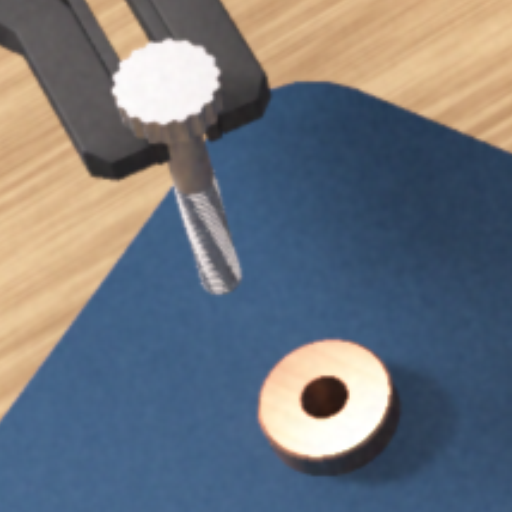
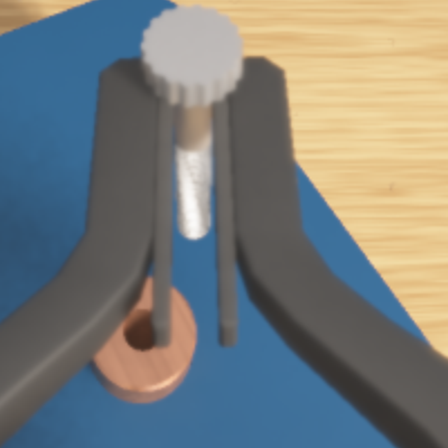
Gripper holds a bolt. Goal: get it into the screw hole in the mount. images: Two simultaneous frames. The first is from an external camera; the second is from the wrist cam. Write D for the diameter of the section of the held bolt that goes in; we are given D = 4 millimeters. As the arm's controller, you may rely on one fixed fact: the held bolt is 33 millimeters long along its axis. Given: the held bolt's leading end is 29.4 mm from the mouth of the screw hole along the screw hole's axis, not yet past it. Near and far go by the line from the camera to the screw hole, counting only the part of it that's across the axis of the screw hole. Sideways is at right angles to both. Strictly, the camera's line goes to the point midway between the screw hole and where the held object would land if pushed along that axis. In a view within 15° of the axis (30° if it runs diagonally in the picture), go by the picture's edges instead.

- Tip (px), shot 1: (222, 279)
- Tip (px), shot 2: (193, 223)
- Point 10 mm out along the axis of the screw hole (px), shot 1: (302, 353)

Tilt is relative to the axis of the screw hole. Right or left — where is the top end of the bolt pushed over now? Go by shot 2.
It is pushed over to the left.

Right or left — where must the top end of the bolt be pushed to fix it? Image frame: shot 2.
It must be pushed to the right.
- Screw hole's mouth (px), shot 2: (142, 329)
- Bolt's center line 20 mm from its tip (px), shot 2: (192, 122)
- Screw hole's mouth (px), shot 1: (324, 397)
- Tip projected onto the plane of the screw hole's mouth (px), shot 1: (291, 414)
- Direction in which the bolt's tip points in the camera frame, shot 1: [-0.03, 0.57, 0.82]
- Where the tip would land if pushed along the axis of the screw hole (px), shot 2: (171, 331)

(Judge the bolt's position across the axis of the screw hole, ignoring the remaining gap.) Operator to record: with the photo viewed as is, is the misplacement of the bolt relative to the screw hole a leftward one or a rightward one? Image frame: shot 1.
Leftward
